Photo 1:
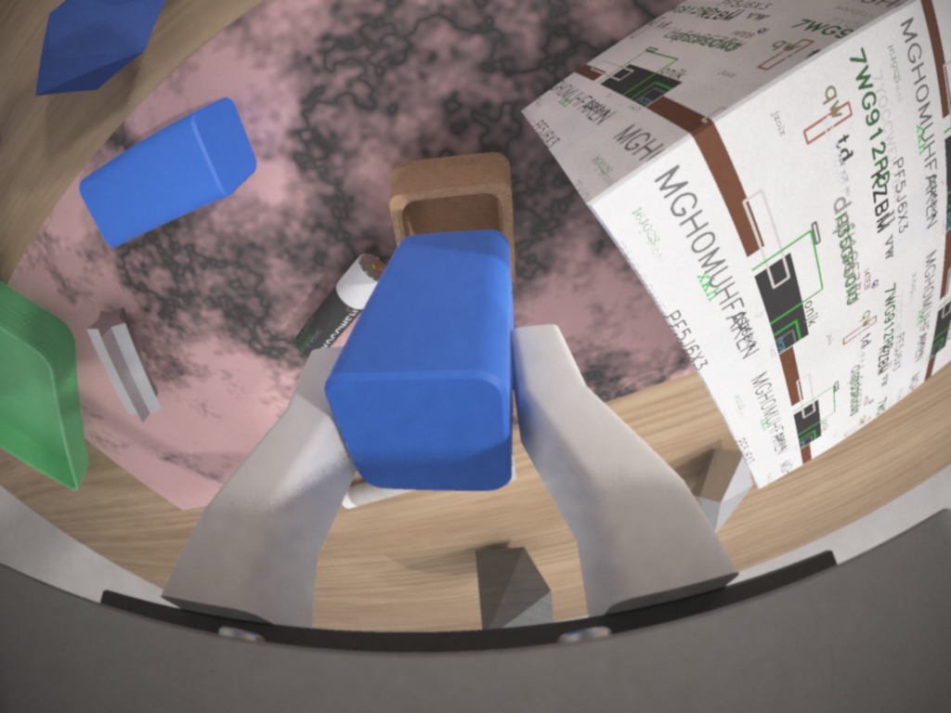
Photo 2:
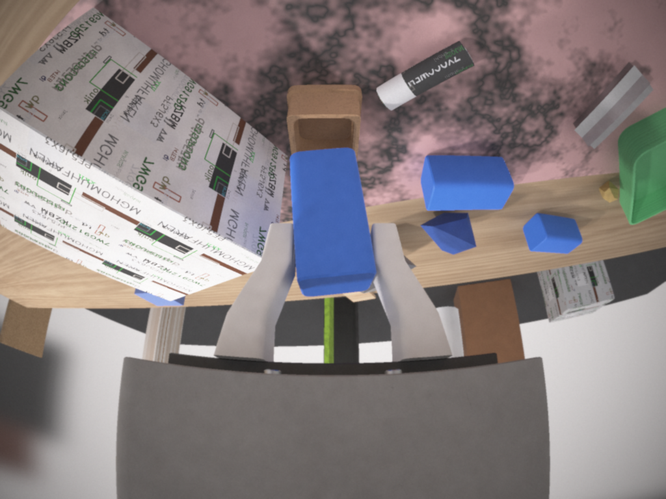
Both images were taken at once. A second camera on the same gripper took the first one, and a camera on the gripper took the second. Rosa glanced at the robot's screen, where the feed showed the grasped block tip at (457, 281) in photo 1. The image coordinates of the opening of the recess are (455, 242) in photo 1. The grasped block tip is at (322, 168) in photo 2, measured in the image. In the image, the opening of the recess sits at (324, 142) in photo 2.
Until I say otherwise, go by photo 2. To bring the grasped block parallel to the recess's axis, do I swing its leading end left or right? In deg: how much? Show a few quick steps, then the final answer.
Leading end at (322, 168)
50 mm back along its center line: (334, 270)
If it were straight, that would be at (320, 265)
The difference has a component of 14.7 px right
At about 2.59 px/mm, that's 14.7 / 2.59 = 5.7 mm
Its rear end leans asin(5.7 / 50) = 7° that way, so its leading end points left
Answer: Right, 7 degrees

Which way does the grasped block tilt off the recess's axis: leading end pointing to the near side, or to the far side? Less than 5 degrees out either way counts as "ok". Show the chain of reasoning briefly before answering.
If it were straight, the grasped block would be seen about 46° from end-on
It's seen about 53° from end-on
Its rear end leans 53 - 46 = 7° to the far side, so its leading end points to the near side
Answer: Near side

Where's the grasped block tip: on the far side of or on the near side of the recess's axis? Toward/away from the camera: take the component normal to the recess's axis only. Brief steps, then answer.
Photo 2: leading end at (322, 168), recess at (324, 142)
Photo 1: leading end at (457, 281), recess at (455, 242)
Let g be the gap along the axis, d the offset away from photo 2's camera, and s the offset to the right in photo 2
s ≈ -0.2 mm
In photo 2 it looks 12.2 mm out along the axis: 0.66 g + 0.75 d = 12.2
In photo 1 it looks 10.3 mm out along the axis: 0.48 g - 0.88 d + 0.05 s = 10.3
Solving: g = 19.6 mm, d = -1.0 mm
Answer: Near side

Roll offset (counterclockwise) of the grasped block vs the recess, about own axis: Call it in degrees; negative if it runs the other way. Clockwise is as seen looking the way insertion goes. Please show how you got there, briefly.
Across its leading end, its midline runs from (293, 170) to (351, 165)
Matched to the recess, that would run from (293, 170) to (351, 165)
So it's rolled about 0°
Answer: 0
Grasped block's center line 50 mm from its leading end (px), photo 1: (427, 414)
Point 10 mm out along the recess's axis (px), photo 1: (455, 259)
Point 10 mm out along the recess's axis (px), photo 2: (323, 155)
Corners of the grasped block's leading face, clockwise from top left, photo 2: (290, 152), (353, 147), (350, 181), (296, 186)
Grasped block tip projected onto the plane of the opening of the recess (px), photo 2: (323, 140)
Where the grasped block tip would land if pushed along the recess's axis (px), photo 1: (456, 245)

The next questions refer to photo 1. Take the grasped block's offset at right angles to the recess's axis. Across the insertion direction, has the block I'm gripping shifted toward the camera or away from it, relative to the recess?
It has shifted away from the camera.

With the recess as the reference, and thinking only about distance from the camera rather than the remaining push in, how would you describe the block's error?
Further from the camera than the target
